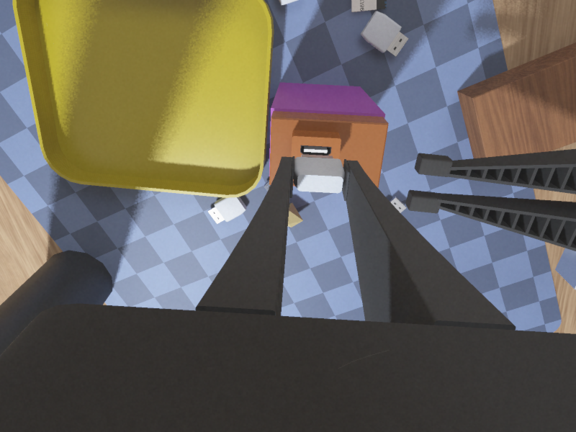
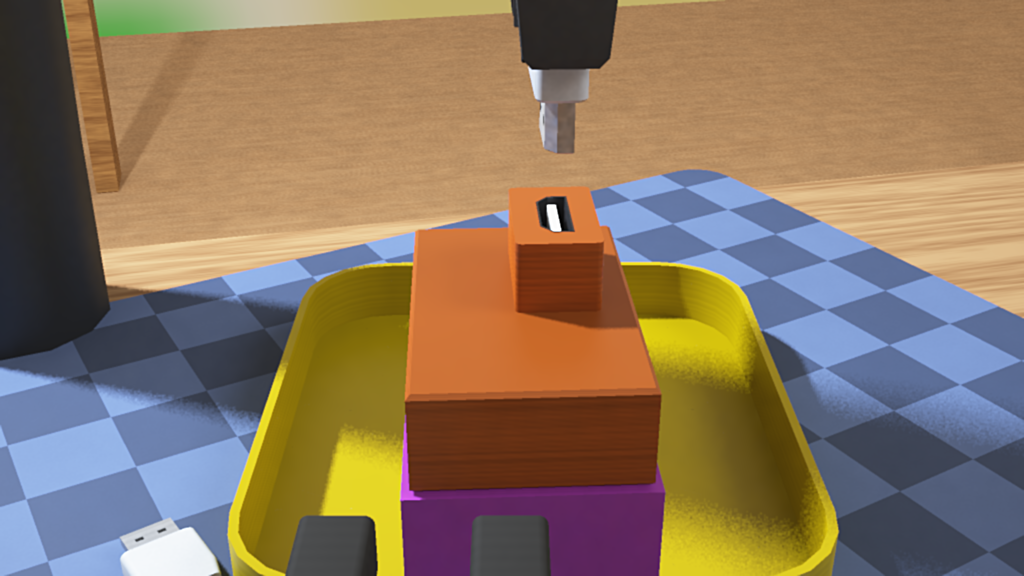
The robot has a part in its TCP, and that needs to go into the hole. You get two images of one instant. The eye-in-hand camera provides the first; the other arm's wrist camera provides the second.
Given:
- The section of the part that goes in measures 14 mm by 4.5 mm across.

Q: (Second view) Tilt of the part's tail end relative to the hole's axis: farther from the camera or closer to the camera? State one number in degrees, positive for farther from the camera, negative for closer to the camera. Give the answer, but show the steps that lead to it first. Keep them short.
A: If it were straight, the part would be seen about 71° from end-on
It's seen about 70° from end-on
Its tail end leans 71 - 70 = 1° closer to the camera, so its tip points farther from the camera
=> -1
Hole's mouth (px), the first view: (315, 151)
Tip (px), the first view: (316, 159)
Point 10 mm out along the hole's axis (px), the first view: (316, 157)
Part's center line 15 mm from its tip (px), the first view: (318, 170)
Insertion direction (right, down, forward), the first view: [0.03, -0.44, 0.90]
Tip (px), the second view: (555, 139)
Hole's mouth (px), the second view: (554, 213)
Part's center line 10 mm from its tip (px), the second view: (557, 77)
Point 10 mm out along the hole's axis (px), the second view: (555, 156)
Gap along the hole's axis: 12.9 mm
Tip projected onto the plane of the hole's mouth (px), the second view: (554, 213)
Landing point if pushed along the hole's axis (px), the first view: (315, 151)

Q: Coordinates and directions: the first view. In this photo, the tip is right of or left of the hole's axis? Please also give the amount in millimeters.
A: 0.0 mm
